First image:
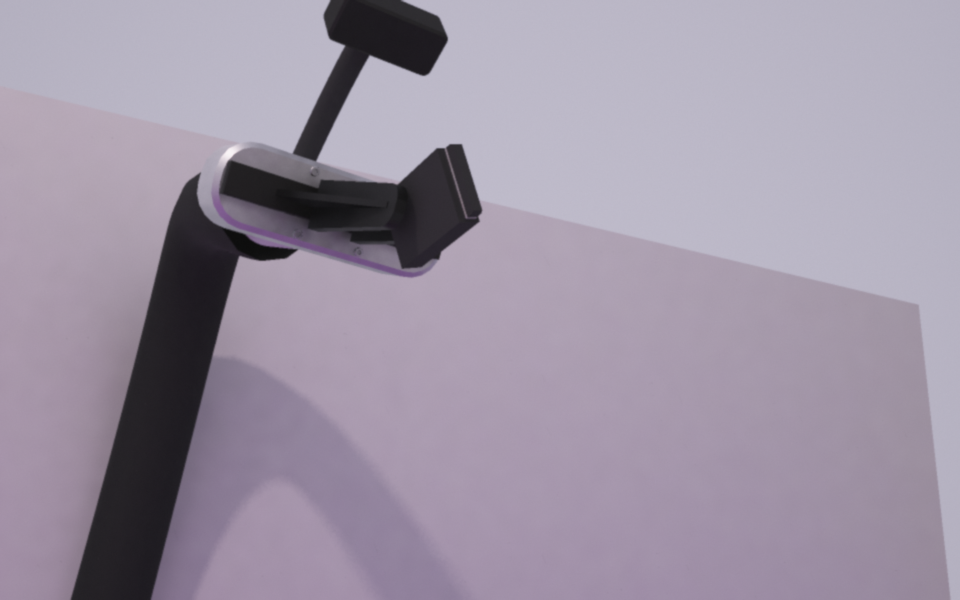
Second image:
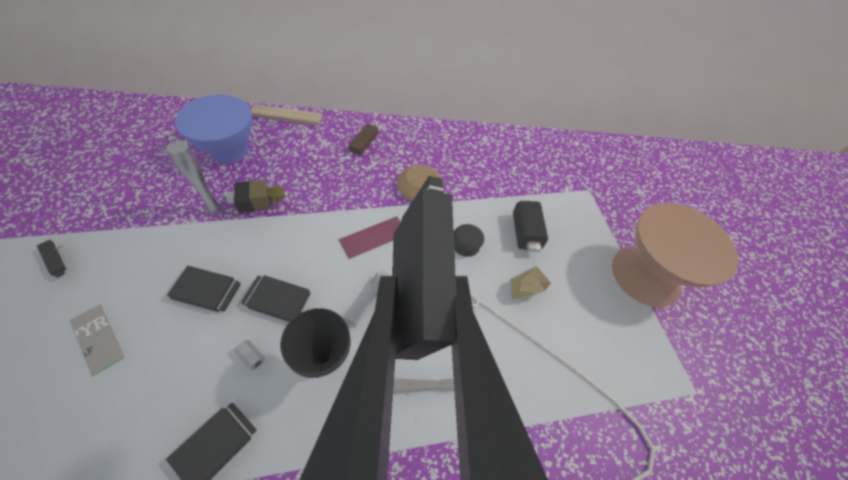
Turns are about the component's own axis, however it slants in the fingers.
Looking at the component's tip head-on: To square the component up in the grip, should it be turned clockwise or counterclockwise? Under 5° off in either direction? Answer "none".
clockwise

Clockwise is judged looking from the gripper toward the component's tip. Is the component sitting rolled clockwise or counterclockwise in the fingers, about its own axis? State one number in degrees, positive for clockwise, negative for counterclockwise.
+20

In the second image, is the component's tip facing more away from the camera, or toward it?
away

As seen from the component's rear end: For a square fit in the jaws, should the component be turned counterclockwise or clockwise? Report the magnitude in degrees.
counterclockwise, 20°

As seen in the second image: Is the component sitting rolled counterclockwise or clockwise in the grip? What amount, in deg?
clockwise, 20°
